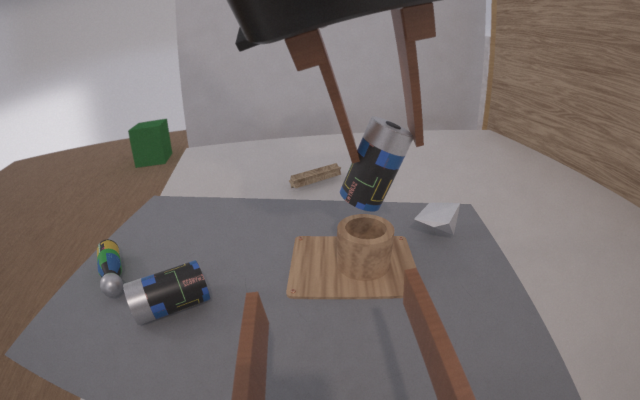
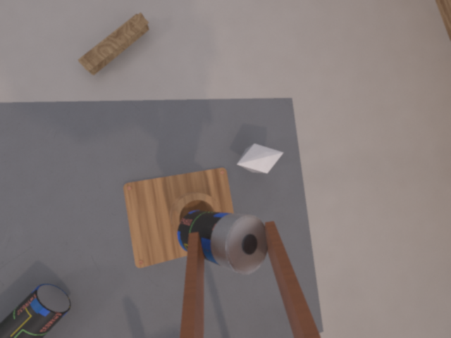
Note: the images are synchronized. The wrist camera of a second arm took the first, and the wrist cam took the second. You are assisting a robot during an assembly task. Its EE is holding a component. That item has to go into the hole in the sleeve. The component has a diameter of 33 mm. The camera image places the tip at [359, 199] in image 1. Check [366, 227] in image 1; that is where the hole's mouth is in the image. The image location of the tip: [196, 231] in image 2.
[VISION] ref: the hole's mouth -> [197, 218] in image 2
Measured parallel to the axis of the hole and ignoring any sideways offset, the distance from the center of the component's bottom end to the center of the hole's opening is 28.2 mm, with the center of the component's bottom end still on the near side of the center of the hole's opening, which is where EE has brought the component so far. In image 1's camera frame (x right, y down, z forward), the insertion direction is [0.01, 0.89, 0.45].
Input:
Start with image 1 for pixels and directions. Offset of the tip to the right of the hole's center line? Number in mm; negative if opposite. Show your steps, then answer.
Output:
Tip at [359, 199], hole at [366, 227]
Gap along the axis ≈ 28.2 mm
Pushed straight in, it lands at [358, 230]
Its miss has a component of 7.7 px left
Scale that way ≈ 1.24 px/mm
Offset = 7.7 / 1.24 = 6.2 mm
So: -6.2
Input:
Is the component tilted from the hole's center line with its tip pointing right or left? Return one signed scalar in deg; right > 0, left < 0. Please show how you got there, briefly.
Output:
Tip at [359, 199]
50 mm back along its center line: [386, 140]
If it were straight, that would be at [362, 135]
The difference has a component of 24.6 px right
At about 1.43 px/mm, that's 24.6 / 1.43 = 17.2 mm
Its tail end leans asin(17.2 / 50) = 20° that way, so its tip points left
So: -20
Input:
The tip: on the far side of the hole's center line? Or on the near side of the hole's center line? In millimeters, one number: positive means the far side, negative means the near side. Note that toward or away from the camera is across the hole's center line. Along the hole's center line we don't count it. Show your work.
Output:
Image 1: tip at [359, 199], hole at [366, 227]
Image 2: tip at [196, 231], hole at [197, 218]
Let g be the gap along the axis, d the offset away from image 1's camera, and s the offset to the right in image 1
s ≈ -6.2 mm
In image 1 it looks 21.0 mm out along the axis: 0.85 g + 0.52 d + 0.01 s = 21.0
In image 2 it looks 5.6 mm out along the axis: 0.22 g - 0.67 d + 0.71 s = 5.6
Solving: g = 28.2 mm, d = -5.7 mm
So: -5.7
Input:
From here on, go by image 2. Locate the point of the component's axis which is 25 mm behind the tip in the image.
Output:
[214, 235]
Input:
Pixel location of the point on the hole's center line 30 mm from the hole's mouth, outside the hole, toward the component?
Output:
[204, 223]
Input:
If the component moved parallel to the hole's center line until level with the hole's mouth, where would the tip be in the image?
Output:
[191, 225]
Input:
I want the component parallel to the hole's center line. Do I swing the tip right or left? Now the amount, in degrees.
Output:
Right, 20°
